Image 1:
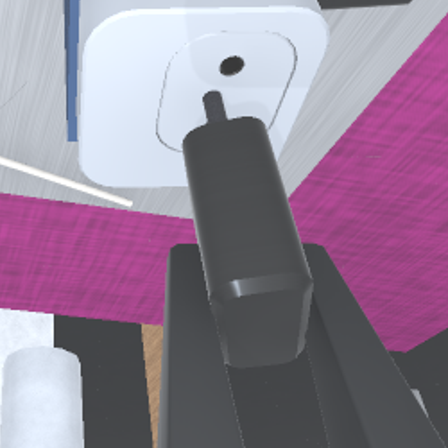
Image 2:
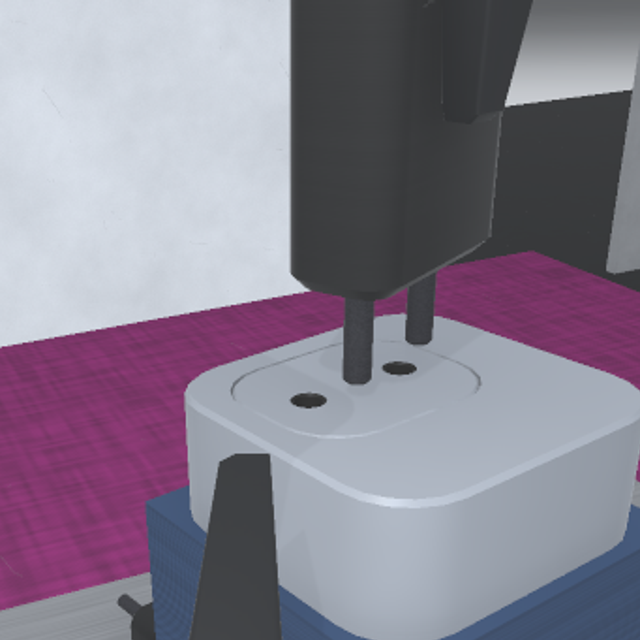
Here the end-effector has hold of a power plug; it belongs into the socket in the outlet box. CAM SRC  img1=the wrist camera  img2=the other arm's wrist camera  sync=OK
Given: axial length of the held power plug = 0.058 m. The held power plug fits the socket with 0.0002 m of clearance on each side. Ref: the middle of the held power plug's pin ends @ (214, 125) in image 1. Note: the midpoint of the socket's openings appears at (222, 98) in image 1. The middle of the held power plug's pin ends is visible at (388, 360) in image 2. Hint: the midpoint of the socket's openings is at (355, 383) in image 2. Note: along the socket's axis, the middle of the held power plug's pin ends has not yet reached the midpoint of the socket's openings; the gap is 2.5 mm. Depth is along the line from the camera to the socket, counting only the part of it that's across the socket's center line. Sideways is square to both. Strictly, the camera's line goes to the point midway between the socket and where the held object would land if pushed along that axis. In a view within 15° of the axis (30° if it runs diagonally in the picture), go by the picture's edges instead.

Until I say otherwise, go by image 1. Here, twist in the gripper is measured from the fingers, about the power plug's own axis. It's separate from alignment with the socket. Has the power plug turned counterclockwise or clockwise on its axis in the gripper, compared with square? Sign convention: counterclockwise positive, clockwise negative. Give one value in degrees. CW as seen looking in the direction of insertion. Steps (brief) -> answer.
Across its tip, its midline runs from (205, 126) to (222, 123)
Square in the fingers, that would run from (205, 125) to (222, 125)
So it's rolled about 16° counterclockwise
Answer: 16
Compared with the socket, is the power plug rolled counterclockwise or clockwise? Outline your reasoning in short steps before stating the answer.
Across its tip, its midline runs from (205, 126) to (222, 123)
Matched to the socket, that would run from (205, 125) to (222, 125)
So it's rolled about 16° counterclockwise
Answer: counterclockwise
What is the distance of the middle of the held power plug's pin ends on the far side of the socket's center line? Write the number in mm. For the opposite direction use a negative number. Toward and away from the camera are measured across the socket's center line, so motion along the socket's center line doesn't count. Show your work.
Image 1: tip at (214, 125), socket at (222, 98)
Image 2: tip at (388, 360), socket at (355, 383)
Let g be the gap along the axis, d the offset away from image 1's camera, and s the offset to the right in image 1
s ≈ -3.2 mm
In image 1 it looks 5.6 mm out along the axis: 0.68 g + 0.73 d + 0.01 s = 5.6
In image 2 it looks 3.7 mm out along the axis: 0.92 g + 0.36 d + 0.17 s = 3.7
Solving: g = 2.5 mm, d = 5.4 mm
Answer: 5.4
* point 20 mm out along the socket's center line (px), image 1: (237, 158)
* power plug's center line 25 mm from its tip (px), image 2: (396, 201)
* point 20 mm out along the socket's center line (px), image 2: (358, 258)
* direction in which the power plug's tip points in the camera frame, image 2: [0.05, 0.88, 0.48]
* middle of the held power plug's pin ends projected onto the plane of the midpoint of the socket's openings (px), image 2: (388, 375)
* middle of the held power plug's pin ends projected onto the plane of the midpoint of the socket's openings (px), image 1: (212, 118)
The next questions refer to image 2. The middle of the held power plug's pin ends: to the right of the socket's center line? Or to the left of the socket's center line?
right
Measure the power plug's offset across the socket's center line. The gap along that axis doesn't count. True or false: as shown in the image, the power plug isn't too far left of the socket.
True
